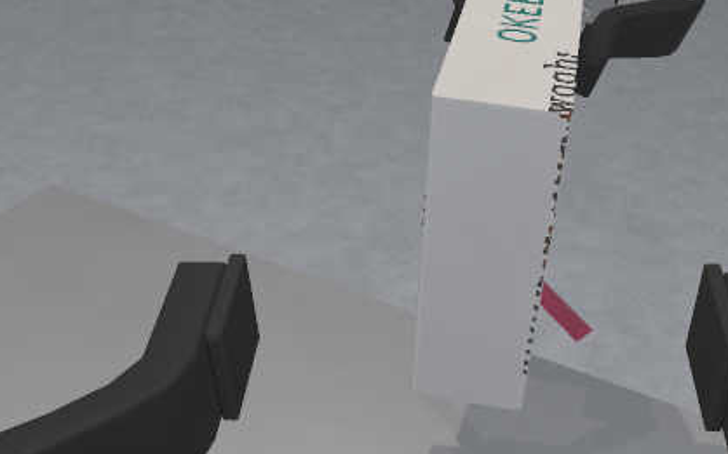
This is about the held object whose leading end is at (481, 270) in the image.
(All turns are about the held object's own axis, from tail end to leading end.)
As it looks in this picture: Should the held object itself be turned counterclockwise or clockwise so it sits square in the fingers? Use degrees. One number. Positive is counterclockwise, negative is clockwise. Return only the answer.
-14.9
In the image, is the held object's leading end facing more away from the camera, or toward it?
Toward
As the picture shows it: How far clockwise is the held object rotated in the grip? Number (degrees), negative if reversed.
-14.9
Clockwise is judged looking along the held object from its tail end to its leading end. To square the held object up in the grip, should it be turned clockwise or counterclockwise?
Counterclockwise
